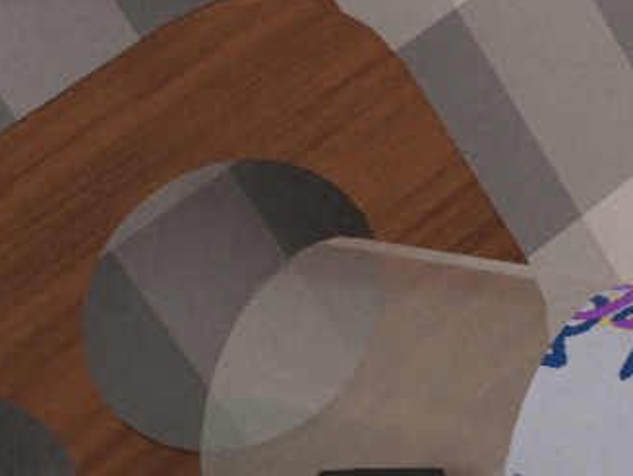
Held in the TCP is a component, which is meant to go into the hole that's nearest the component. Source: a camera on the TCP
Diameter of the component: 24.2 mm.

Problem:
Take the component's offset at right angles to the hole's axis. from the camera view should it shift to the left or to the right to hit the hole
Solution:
to the right
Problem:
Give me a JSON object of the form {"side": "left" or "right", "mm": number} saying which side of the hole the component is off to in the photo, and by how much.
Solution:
{"side": "left", "mm": 0.9}
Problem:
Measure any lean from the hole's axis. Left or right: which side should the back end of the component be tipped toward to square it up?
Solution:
Left
